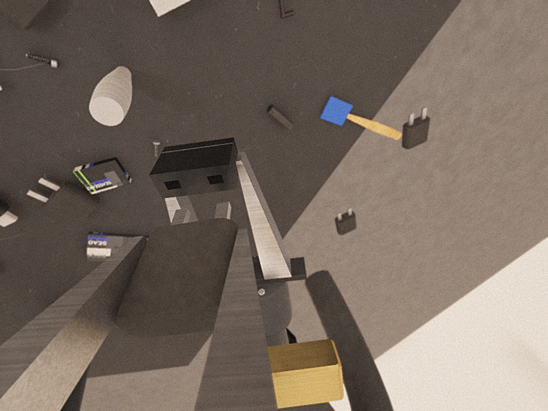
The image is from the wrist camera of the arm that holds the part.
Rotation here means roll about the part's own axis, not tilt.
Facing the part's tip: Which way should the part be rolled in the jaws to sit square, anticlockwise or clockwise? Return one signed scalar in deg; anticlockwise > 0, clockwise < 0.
5

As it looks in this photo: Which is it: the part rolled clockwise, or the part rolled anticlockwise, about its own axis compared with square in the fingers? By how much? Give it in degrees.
5 deg anticlockwise

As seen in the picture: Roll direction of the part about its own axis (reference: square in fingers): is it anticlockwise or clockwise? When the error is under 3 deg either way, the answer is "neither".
Anticlockwise

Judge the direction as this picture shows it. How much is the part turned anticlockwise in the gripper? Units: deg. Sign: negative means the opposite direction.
5
